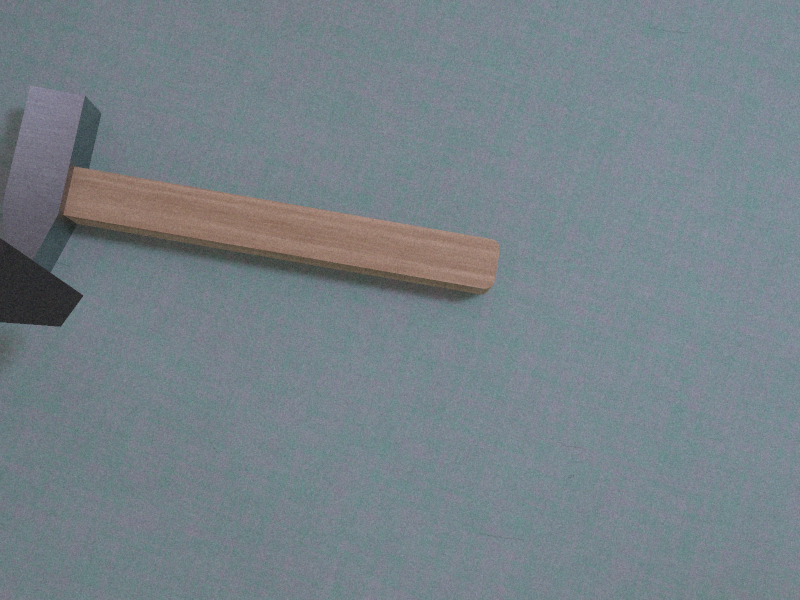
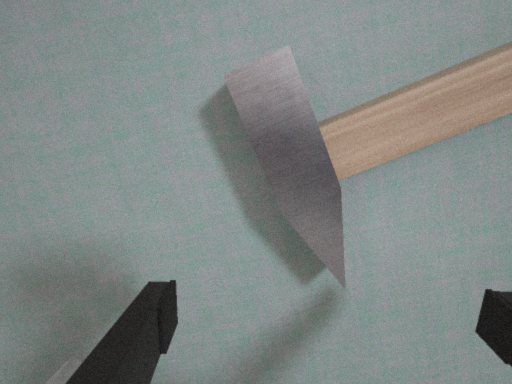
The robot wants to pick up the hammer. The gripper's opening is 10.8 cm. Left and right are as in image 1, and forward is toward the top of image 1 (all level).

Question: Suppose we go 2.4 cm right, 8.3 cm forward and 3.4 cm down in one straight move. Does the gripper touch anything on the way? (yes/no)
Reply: no
